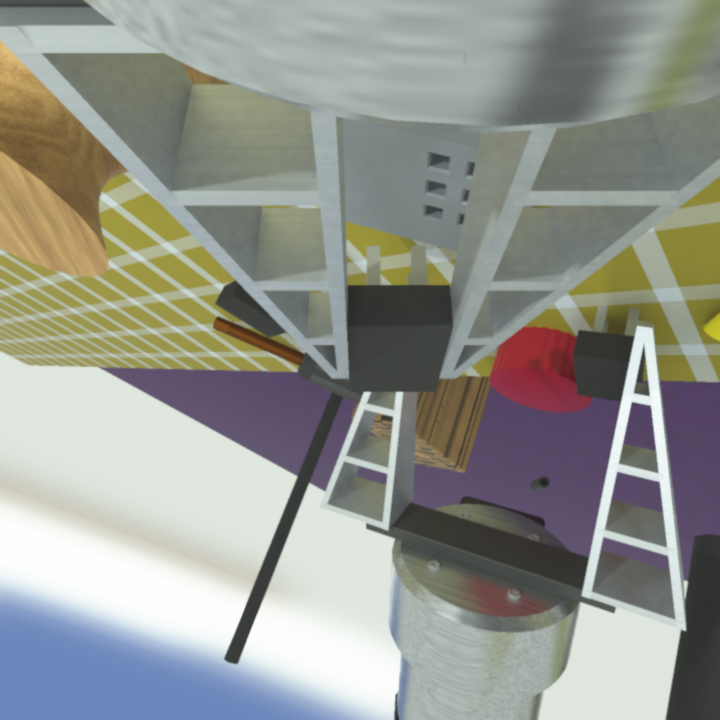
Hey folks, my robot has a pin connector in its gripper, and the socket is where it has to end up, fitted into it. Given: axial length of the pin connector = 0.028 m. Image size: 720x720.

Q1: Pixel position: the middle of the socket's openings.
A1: (454, 194)

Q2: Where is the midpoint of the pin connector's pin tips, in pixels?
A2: (393, 277)

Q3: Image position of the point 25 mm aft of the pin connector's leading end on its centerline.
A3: (395, 353)

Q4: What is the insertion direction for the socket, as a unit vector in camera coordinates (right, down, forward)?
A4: [0.34, -0.87, 0.36]

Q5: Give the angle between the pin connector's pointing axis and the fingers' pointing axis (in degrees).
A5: 90°

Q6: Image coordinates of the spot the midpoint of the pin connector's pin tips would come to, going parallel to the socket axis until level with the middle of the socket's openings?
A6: (433, 174)

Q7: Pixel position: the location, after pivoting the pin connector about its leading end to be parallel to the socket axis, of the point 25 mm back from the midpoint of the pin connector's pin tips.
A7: (363, 352)

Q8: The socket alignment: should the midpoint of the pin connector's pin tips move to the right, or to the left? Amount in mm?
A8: Right, 8.3 mm

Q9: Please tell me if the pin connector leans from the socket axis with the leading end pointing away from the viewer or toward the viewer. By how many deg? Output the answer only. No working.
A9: Away, 8°

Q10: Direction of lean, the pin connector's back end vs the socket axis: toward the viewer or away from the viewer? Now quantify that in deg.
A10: Toward, 8°

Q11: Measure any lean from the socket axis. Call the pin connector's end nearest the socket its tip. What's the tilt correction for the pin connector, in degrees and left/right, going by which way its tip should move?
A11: 19° right

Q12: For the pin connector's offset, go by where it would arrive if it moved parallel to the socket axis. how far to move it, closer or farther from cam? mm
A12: farther, 5.2 mm

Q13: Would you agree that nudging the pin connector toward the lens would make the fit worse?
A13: Yes
